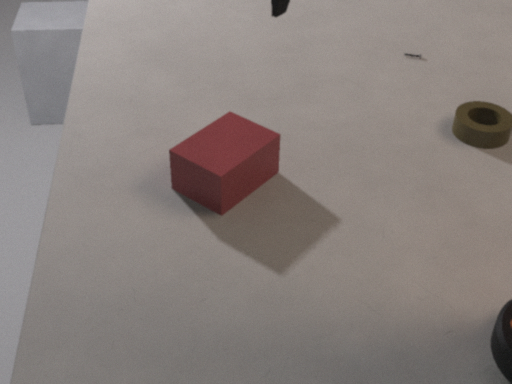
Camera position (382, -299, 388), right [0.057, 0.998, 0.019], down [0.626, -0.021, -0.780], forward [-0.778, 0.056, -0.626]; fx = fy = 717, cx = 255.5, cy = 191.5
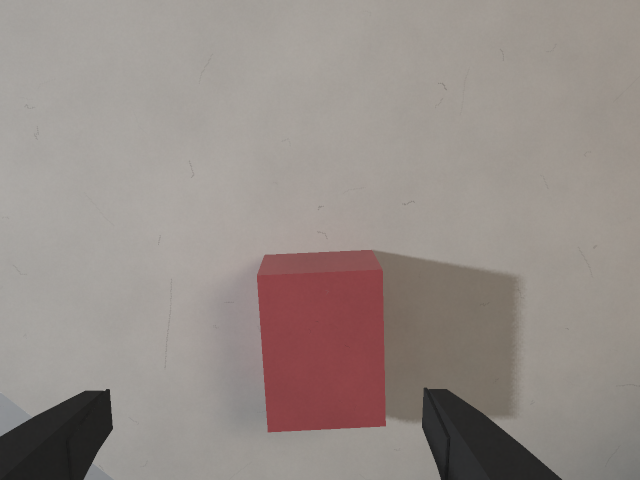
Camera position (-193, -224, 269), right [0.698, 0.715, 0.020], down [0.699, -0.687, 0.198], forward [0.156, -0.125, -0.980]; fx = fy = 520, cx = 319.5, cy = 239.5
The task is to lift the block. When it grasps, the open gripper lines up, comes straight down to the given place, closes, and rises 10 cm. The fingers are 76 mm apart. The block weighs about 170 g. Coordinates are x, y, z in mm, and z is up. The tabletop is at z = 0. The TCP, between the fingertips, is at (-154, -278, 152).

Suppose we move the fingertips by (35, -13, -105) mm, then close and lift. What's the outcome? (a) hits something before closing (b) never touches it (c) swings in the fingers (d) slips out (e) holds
b

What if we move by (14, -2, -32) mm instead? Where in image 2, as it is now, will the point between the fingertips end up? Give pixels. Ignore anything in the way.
(301, 387)

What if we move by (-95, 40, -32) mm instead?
(127, 20)

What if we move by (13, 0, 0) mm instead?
(306, 443)
